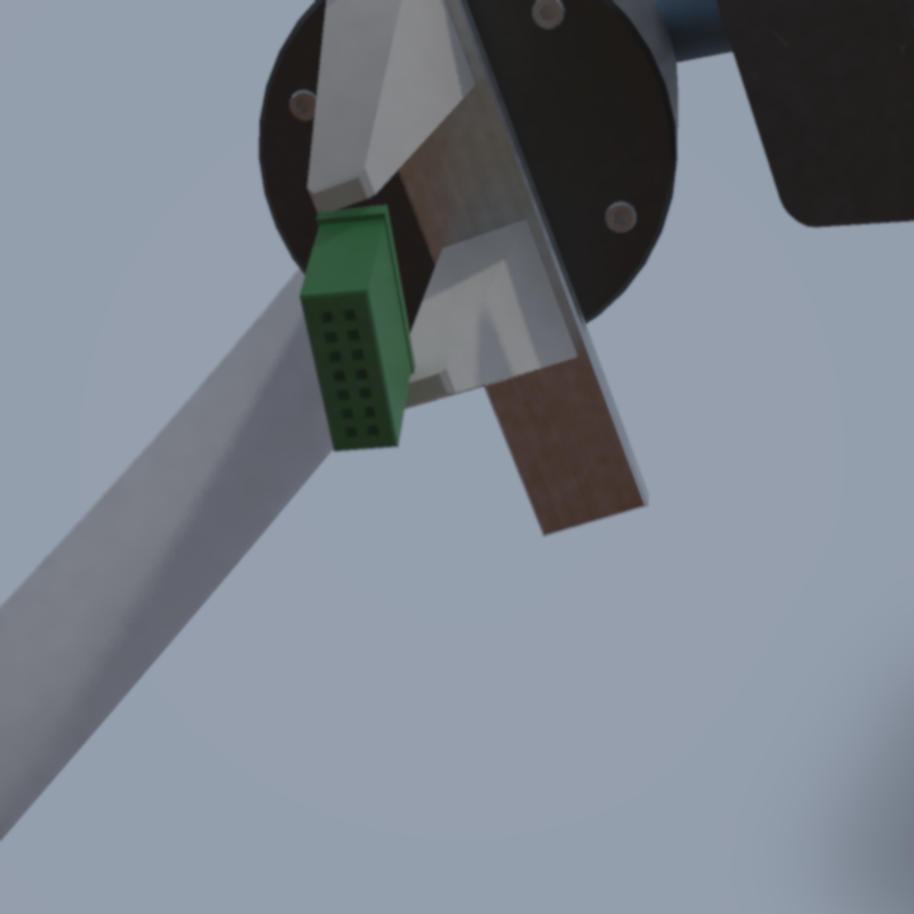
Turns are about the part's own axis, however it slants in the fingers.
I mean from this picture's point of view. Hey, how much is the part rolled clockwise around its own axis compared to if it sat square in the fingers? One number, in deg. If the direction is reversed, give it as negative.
+14.9
